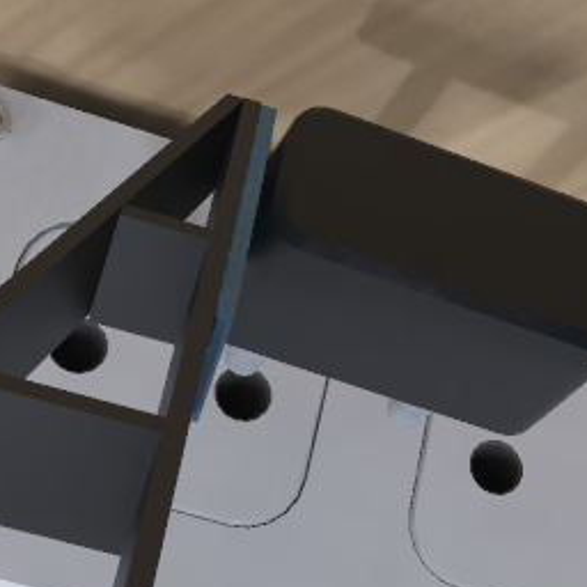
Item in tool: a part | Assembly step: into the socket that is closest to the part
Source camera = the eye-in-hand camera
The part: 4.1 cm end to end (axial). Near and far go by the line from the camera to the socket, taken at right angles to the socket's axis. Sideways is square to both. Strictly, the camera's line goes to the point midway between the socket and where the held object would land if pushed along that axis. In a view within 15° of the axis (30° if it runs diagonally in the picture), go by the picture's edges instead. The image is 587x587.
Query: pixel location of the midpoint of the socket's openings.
[161, 369]

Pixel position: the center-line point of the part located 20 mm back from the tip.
[389, 314]

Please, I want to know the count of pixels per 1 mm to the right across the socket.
9.0

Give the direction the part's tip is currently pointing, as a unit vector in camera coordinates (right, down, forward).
[-0.41, 0.51, 0.76]

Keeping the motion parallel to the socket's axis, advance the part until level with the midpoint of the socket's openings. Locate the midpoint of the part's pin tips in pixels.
[302, 414]

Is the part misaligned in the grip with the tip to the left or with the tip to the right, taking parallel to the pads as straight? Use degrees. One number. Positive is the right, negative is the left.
-6.5

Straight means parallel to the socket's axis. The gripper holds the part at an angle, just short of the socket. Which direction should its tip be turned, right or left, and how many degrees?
Right, 3.5 degrees

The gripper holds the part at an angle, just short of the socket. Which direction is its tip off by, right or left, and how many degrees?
Left, 3.5 degrees

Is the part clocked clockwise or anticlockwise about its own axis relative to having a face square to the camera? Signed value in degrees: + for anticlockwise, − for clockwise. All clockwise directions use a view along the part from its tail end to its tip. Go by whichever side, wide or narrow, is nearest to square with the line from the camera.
27.5

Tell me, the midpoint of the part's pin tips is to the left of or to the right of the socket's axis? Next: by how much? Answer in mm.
16.1 mm right

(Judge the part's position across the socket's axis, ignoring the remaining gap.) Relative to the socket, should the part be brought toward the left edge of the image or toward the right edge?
It should be brought toward the left edge.
